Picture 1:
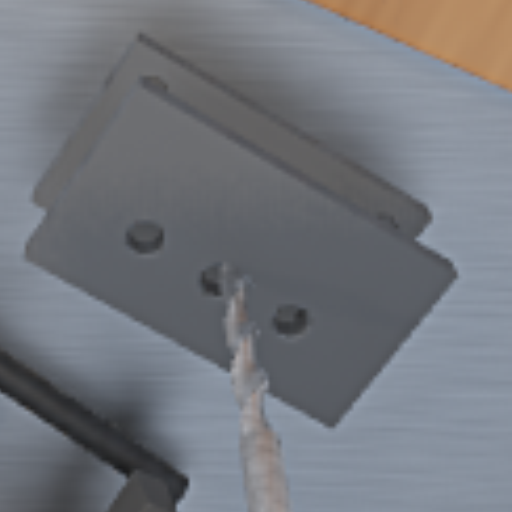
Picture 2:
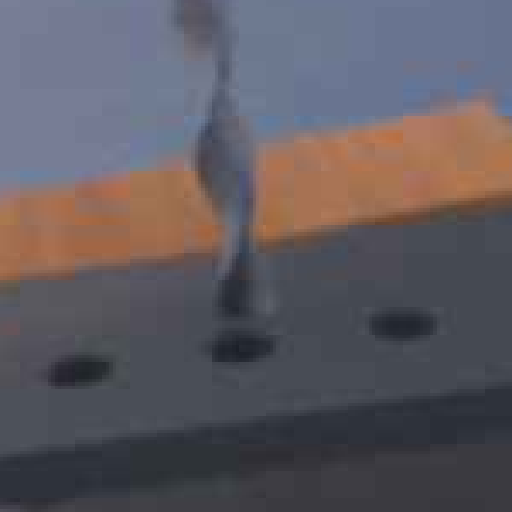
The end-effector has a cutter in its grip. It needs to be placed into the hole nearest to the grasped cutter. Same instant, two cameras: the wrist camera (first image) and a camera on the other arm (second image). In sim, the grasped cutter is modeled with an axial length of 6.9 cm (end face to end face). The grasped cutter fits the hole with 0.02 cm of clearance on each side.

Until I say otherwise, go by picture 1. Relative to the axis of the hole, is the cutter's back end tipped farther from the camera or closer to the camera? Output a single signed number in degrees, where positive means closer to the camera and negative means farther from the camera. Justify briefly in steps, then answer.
If it were straight, the cutter would be seen about 29° from end-on
It's seen about 29° from end-on
Its back end leans 29 - 29 = 0°
Final answer: 0

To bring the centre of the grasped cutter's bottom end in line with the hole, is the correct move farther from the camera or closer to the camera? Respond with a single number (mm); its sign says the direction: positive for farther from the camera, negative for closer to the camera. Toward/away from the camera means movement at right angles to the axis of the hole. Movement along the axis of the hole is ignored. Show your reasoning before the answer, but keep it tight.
Picture 1: leading end at [235, 273], hole at [219, 281]
Picture 2: leading end at [248, 312], hole at [242, 344]
Let g be the gap along the axis, d the offset away from picture 1's camera, and s the offset to the right in picture 1
s ≈ 2.3 mm
In picture 1 it looks -0.8 mm out along the axis: 0.49 g + 0.87 d - 0.01 s = -0.8
In picture 2 it looks 2.3 mm out along the axis: 0.89 g - 0.35 d + 0.28 s = 2.3
Solving: g = 1.2 mm, d = -1.6 mm
Final answer: 1.6

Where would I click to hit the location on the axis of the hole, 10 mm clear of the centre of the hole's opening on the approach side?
[223, 319]

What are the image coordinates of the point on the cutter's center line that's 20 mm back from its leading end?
[246, 353]

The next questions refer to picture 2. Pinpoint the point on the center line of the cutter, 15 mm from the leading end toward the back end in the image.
[219, 125]

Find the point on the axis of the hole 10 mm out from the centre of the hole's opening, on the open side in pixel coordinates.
[223, 220]

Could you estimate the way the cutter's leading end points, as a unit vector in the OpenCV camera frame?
[0.14, 0.92, 0.37]

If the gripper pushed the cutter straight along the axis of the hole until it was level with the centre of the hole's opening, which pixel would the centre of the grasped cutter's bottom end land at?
[250, 327]

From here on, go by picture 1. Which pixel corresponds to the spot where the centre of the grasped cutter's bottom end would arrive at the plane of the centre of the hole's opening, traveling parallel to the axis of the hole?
[234, 269]
